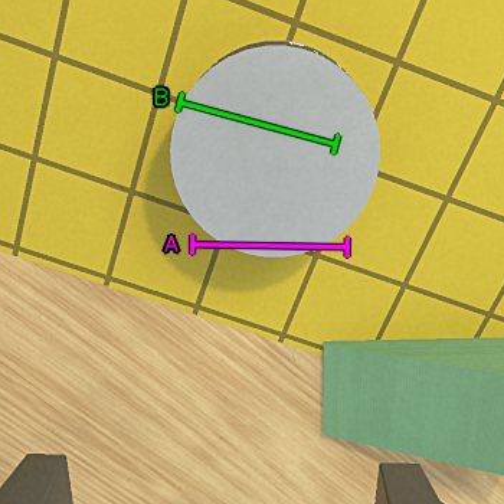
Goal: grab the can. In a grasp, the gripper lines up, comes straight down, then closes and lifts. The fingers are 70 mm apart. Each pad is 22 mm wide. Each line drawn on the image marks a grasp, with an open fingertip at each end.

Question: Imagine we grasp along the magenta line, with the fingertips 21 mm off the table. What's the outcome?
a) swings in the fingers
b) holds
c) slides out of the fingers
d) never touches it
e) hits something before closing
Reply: c
